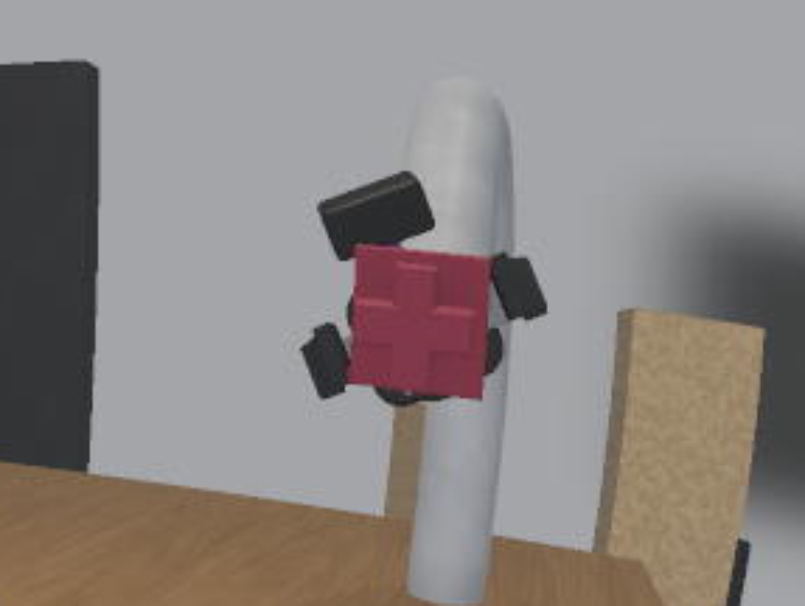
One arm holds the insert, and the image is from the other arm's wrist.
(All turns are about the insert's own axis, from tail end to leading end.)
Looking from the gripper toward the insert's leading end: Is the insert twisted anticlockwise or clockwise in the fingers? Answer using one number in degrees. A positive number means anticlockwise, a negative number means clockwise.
26
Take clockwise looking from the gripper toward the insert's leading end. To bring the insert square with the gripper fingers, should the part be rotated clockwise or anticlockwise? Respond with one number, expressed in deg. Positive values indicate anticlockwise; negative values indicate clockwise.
-26
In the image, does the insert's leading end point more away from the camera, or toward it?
toward
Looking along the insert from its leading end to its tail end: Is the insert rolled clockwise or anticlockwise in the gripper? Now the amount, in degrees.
26 deg clockwise
